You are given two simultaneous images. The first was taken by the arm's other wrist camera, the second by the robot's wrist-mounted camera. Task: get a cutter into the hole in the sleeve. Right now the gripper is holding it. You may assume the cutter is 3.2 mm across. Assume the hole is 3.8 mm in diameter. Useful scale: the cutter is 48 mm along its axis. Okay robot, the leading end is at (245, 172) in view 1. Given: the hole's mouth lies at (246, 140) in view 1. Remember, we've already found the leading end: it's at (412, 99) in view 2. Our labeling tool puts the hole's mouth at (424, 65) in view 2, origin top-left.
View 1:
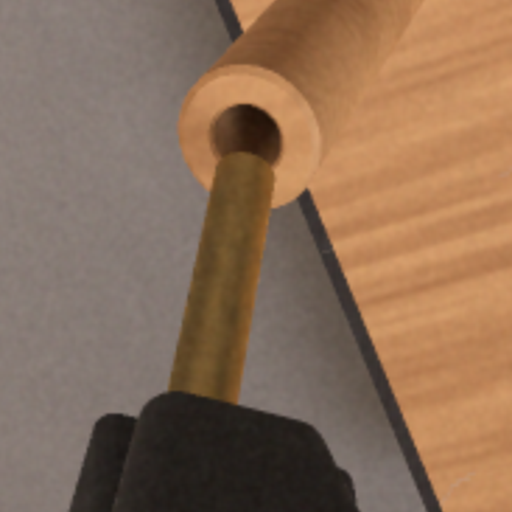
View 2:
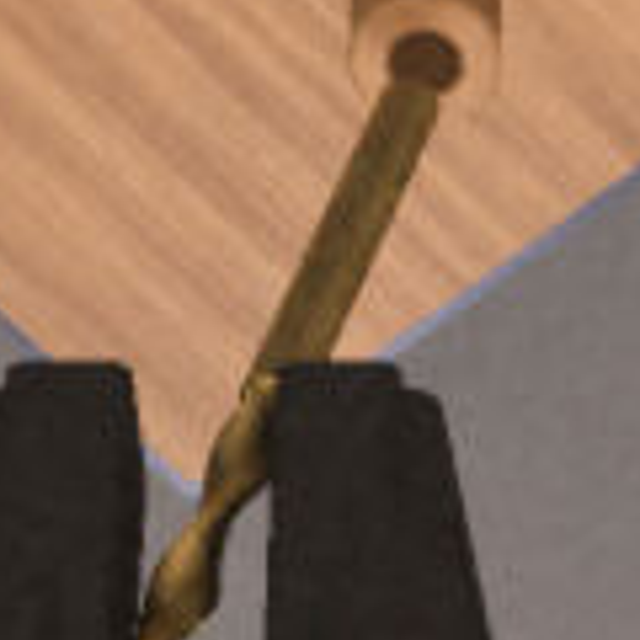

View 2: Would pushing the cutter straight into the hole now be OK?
Not yet. Swing the cutter's rear end 17° right and 14° to the near side, pivoting on its leading end. Shift the cutter 0.6 mm right and 0.8 mm to the near side. Then push it straight in.
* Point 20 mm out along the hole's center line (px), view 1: (112, 312)
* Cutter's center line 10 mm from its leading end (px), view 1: (216, 323)
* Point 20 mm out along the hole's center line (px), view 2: (423, 274)
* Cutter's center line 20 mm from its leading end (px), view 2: (282, 379)
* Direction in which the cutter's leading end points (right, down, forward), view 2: [0.29, -0.66, 0.69]
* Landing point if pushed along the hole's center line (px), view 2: (412, 79)
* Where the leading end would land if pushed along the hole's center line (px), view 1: (256, 156)
